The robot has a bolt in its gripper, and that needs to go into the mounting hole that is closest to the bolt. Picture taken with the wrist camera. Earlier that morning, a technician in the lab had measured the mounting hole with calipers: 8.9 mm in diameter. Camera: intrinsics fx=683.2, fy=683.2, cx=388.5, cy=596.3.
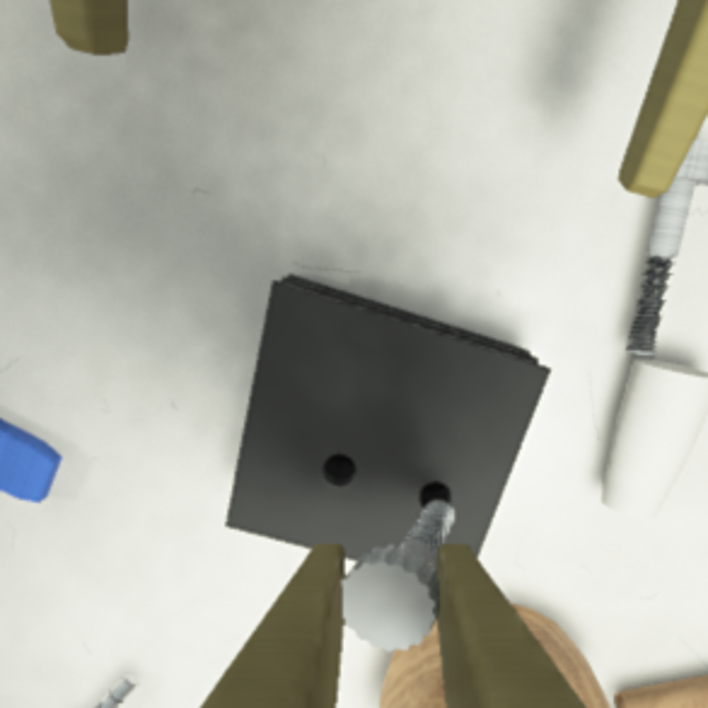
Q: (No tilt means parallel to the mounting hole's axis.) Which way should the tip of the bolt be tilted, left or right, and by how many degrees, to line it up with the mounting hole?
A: Left, 15.6 degrees

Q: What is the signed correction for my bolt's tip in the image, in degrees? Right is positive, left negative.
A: -15.6°
